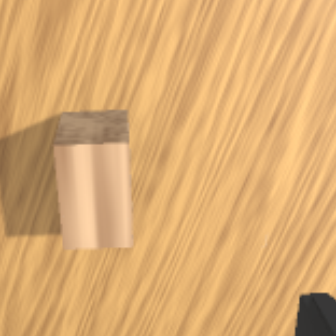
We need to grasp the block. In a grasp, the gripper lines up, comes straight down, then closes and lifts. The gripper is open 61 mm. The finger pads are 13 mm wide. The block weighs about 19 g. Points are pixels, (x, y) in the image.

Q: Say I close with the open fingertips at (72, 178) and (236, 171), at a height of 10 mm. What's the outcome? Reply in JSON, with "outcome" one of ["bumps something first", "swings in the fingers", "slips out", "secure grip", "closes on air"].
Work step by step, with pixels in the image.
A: Way in: a finger hits the block at (65, 223).
Answer: {"outcome": "bumps something first"}
